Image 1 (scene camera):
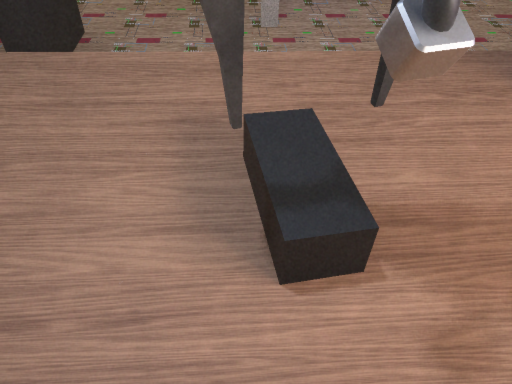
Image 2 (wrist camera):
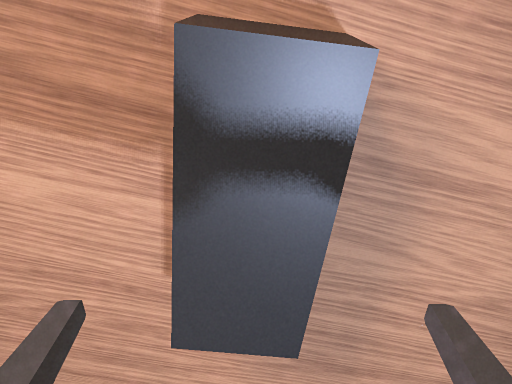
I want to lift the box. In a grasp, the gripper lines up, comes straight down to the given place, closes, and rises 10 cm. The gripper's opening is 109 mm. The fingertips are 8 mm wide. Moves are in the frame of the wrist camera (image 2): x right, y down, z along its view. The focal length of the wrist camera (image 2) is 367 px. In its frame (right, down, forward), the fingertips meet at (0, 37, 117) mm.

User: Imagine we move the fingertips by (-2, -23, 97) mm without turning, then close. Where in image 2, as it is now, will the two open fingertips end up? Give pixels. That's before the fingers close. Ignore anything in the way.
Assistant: (158, 216) and (345, 218)

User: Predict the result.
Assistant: It's held firmly, and lifts cleanly.

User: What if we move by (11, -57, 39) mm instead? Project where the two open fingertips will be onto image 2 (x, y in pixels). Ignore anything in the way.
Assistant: (152, 143) and (408, 146)

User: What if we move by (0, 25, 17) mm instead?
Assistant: (105, 363) and (405, 366)
